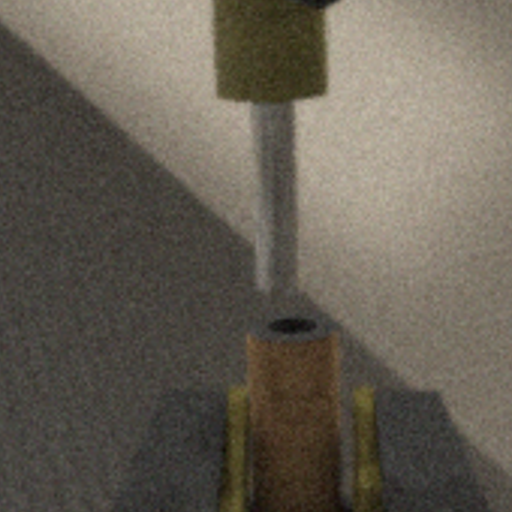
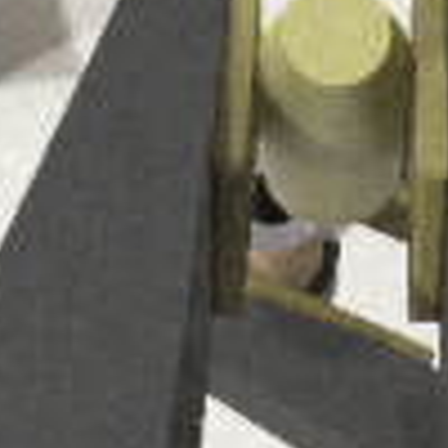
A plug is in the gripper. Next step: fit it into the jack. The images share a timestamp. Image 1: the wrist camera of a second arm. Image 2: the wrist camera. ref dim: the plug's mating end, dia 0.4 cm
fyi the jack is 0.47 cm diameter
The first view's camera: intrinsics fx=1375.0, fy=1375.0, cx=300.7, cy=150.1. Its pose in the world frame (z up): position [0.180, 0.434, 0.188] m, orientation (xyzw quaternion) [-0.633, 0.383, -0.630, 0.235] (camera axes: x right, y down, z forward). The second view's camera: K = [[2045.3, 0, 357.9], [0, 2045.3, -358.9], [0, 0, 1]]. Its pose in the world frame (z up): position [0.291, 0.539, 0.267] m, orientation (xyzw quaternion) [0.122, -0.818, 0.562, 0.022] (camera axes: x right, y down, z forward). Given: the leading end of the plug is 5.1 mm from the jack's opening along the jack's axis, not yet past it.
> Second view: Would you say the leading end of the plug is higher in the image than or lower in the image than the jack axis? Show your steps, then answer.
Tip at (329, 215), jack at (271, 197)
Gap along the axis ≈ 5.1 mm
Pushed straight in, it lands at (328, 230)
Its miss has a component of 32.4 px down in the image
Scale that way ≈ 12.39 px/mm
Offset = 32.4 / 12.39 = 2.6 mm
Final answer: lower
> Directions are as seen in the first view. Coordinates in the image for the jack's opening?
(292, 326)
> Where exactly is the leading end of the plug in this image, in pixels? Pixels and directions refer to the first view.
(279, 291)
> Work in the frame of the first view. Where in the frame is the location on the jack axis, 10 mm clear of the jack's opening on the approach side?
(288, 224)
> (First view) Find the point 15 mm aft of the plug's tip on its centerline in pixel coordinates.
(273, 127)
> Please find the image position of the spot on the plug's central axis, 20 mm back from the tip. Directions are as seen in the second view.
(331, 150)
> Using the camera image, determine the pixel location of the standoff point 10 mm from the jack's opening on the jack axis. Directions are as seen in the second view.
(269, 167)
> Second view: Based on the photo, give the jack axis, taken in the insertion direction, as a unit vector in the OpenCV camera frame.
[-0.02, 0.48, 0.88]
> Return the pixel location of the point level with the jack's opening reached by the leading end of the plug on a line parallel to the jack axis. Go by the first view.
(281, 345)
